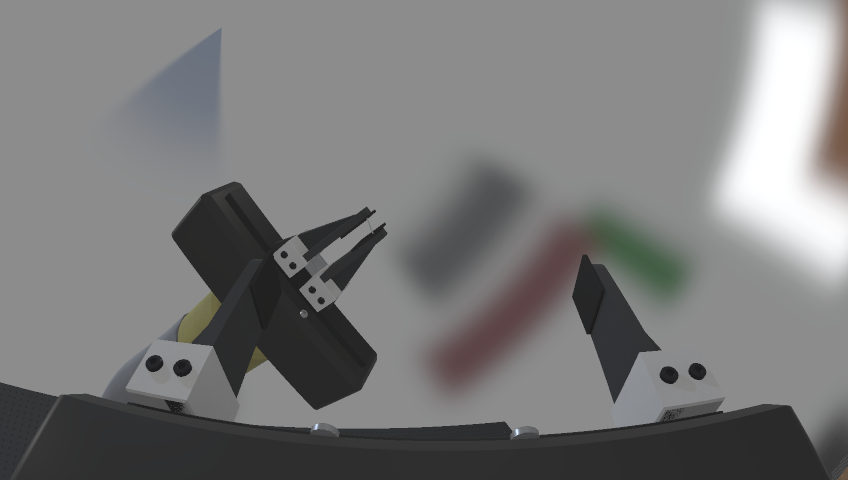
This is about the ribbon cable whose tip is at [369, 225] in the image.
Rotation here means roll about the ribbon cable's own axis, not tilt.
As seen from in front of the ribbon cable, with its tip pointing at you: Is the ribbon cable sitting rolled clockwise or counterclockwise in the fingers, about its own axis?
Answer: Clockwise
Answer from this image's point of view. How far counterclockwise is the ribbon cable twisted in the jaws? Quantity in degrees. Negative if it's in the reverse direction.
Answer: -17
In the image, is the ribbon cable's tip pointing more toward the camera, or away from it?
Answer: Toward
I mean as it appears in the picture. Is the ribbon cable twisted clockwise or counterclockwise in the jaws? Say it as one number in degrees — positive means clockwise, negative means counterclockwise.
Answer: +17
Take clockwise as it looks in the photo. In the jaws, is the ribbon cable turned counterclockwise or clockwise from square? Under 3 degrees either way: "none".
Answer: Clockwise
